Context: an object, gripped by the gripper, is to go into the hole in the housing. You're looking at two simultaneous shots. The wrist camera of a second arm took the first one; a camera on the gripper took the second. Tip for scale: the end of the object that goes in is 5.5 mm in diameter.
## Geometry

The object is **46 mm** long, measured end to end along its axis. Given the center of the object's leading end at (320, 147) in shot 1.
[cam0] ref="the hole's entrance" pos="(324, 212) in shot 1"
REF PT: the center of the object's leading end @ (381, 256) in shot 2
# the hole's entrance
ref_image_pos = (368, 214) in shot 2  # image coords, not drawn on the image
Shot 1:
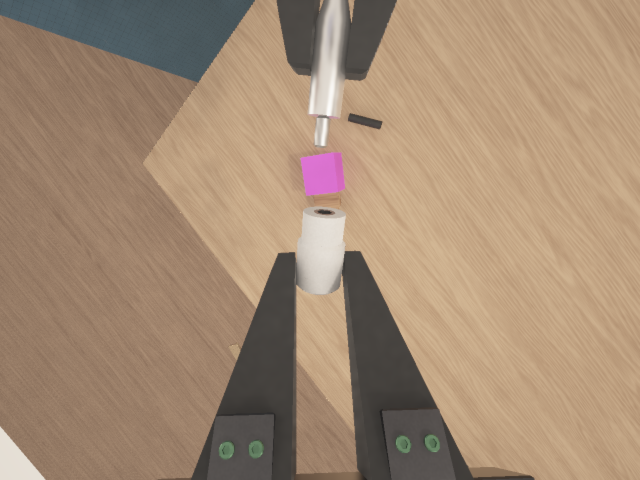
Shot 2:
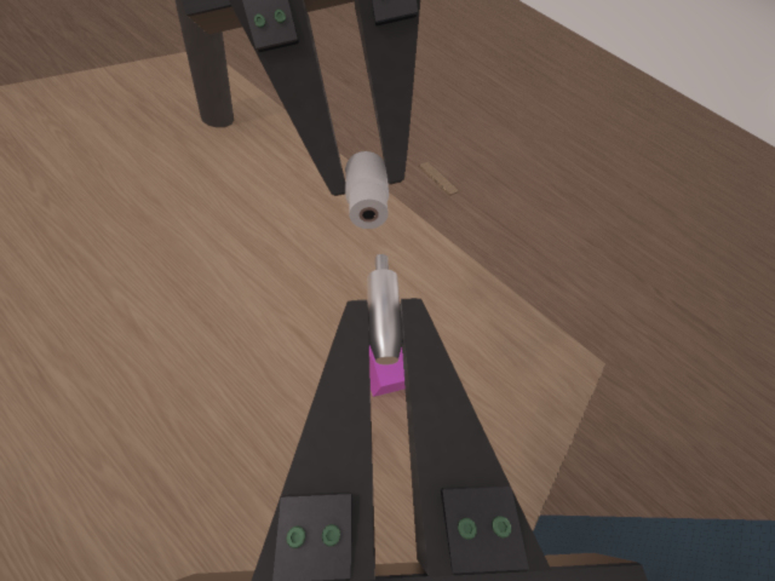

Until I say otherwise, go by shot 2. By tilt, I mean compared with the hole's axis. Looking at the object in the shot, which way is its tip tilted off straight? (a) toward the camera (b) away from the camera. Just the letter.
a
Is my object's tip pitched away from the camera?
No.
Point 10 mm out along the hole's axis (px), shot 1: (326, 188)
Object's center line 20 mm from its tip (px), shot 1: (326, 89)
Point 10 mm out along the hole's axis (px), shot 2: (369, 230)
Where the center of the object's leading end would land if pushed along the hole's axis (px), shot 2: (377, 215)
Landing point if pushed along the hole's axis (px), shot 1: (315, 210)
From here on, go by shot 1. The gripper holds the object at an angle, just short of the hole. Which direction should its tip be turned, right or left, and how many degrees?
Right, 2 degrees
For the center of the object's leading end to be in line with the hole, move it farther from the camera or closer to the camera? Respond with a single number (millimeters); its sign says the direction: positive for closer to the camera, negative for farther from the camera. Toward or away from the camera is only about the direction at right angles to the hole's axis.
0.8
